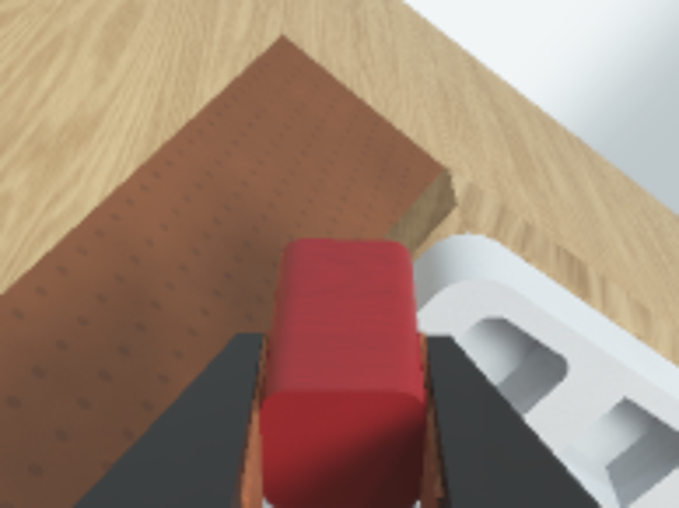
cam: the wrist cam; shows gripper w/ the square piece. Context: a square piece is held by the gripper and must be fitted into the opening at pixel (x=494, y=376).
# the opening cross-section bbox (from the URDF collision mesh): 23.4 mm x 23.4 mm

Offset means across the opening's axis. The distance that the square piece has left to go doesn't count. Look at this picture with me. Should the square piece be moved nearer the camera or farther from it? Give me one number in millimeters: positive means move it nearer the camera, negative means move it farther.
-29 mm
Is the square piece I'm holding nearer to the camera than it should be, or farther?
It's nearer than it should be.
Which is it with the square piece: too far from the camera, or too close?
Too close to the camera, 29 mm.
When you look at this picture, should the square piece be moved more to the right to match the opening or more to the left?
right
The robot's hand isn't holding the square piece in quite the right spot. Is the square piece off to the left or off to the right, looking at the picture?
It's off to the left.
